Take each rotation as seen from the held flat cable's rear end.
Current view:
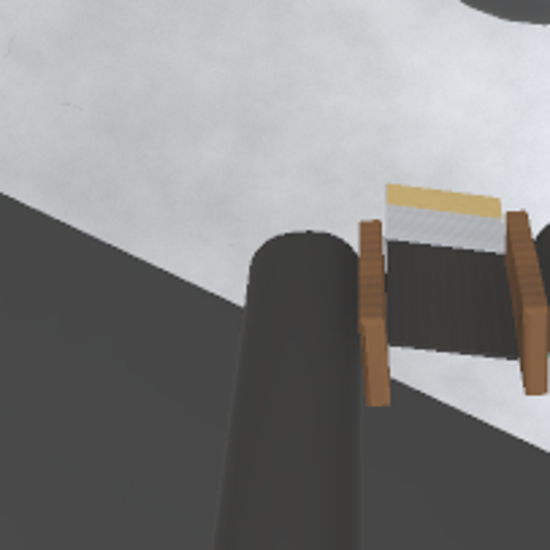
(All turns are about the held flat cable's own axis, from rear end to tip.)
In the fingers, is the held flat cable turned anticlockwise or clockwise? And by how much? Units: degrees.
clockwise, 12°

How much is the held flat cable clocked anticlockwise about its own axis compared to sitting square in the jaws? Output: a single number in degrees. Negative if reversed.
-12

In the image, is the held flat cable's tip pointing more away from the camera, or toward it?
away
